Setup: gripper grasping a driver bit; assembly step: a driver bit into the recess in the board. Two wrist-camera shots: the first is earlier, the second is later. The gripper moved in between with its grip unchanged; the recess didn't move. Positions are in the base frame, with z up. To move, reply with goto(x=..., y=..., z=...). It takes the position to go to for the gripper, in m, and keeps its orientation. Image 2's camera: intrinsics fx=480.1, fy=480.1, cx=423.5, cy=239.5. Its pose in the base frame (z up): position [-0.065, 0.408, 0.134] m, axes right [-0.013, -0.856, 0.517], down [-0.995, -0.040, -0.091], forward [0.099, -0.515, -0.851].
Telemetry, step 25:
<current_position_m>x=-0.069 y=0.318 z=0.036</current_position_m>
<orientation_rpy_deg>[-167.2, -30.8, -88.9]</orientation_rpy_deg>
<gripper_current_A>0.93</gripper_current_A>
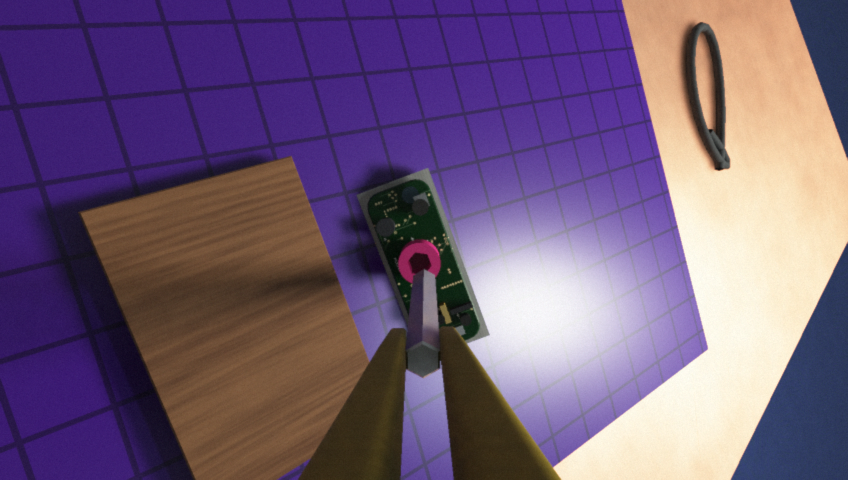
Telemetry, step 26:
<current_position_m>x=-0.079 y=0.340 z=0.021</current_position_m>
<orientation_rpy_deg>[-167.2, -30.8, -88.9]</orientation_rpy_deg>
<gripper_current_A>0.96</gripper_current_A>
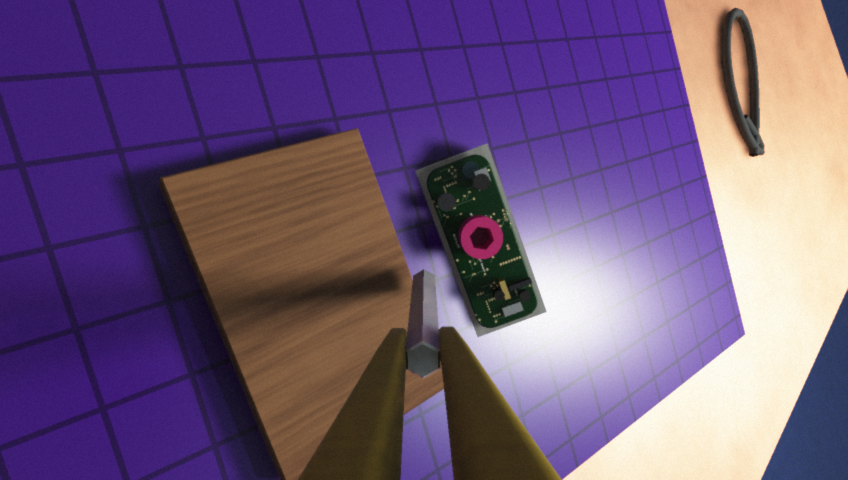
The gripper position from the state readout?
x=-0.079 y=0.340 z=0.021
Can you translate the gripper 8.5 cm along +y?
goto(x=-0.079, y=0.425, z=0.021)
